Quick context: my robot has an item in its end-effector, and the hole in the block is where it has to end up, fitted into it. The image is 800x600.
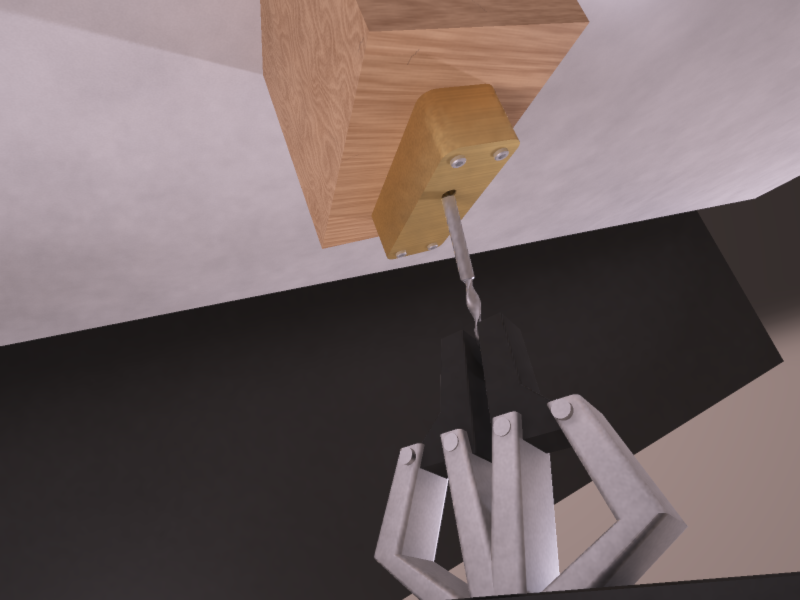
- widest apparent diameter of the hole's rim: 15 px
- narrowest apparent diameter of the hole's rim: 6 px
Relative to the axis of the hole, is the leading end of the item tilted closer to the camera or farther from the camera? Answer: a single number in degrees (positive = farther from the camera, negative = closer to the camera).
-8
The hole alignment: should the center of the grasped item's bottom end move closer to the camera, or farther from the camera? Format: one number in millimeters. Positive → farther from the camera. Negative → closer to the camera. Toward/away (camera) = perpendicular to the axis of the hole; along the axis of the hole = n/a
-0.2
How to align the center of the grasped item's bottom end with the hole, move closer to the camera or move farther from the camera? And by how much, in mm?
closer, 0.2 mm
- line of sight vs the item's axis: 76°
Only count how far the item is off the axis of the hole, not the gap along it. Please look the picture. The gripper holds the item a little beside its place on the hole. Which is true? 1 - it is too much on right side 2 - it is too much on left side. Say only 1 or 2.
2
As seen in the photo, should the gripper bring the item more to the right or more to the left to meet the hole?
It should bring it more to the right.
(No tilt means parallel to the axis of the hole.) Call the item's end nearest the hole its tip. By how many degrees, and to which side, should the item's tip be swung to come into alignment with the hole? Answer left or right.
9 degrees, left
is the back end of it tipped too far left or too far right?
left
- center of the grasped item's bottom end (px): (447,196)
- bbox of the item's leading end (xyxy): [442, 194, 453, 198]
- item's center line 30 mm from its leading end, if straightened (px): (485,283)
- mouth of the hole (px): (449,194)
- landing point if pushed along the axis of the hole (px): (447,195)
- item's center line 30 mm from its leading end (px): (470,290)
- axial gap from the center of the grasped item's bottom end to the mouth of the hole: 0.5 mm
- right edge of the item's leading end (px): (453,195)
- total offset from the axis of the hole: 0.7 mm
